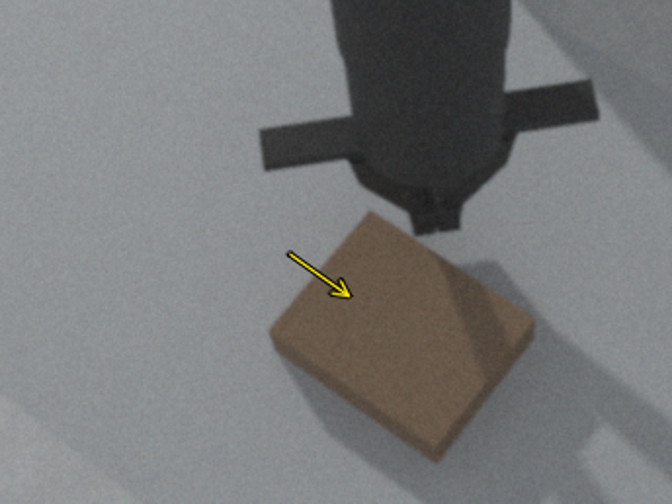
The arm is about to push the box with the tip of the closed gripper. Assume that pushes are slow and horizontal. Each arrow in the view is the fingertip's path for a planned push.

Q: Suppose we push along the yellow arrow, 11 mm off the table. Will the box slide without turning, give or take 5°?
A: Yes
